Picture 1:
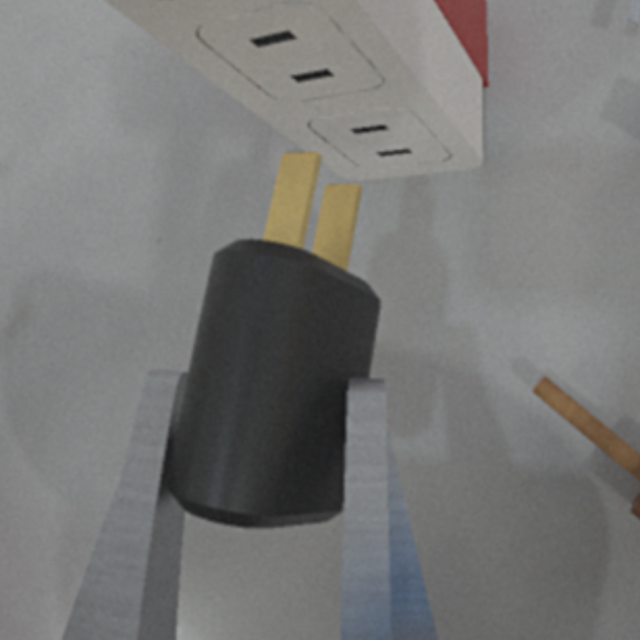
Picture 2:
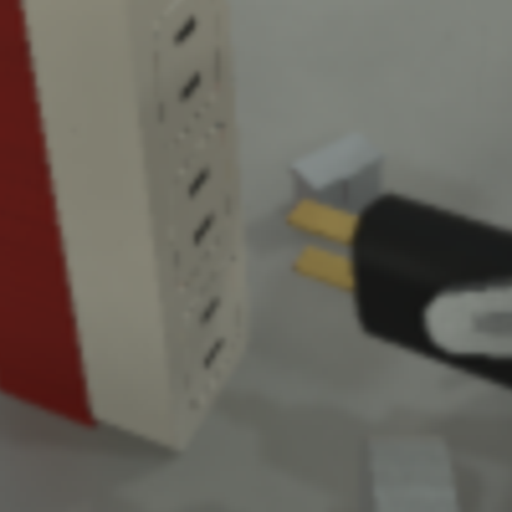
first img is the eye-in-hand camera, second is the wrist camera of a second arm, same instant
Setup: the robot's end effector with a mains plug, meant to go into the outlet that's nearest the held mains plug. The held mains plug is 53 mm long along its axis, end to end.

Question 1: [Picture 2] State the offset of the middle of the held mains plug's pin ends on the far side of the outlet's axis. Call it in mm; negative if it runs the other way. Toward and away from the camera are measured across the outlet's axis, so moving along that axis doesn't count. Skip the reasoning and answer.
7.1
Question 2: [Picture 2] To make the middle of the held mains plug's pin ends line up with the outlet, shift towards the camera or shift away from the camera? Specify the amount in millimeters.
towards, 7.1 mm
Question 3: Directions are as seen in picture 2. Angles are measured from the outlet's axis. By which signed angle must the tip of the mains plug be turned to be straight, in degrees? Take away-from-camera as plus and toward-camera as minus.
-6°
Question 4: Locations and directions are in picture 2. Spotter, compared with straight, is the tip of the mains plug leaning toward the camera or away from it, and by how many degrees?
Away from the camera, 6°
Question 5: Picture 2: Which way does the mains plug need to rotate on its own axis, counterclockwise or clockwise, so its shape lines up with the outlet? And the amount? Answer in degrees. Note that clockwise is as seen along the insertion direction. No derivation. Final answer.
clockwise, 2°
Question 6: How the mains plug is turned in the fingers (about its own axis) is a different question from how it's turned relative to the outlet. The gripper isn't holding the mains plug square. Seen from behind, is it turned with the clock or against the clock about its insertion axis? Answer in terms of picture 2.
It's turned against the clock.
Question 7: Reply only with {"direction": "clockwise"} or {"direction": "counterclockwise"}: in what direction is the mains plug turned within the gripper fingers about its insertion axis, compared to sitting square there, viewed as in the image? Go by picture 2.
{"direction": "counterclockwise"}
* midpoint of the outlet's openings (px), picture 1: (293, 58)
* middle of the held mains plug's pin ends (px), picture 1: (324, 169)
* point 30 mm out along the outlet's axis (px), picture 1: (272, 235)
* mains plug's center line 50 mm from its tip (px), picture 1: (263, 494)
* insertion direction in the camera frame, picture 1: [0.05, -0.93, 0.35]
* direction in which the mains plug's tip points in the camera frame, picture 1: [0.15, -0.92, 0.36]
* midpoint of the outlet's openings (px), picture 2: (200, 206)
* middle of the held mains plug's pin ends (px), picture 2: (296, 235)
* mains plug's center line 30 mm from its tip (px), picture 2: (438, 284)
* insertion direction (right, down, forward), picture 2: [-0.89, -0.21, 0.41]
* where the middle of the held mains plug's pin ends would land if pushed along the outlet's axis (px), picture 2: (213, 209)
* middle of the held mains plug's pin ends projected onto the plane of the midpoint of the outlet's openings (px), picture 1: (334, 67)
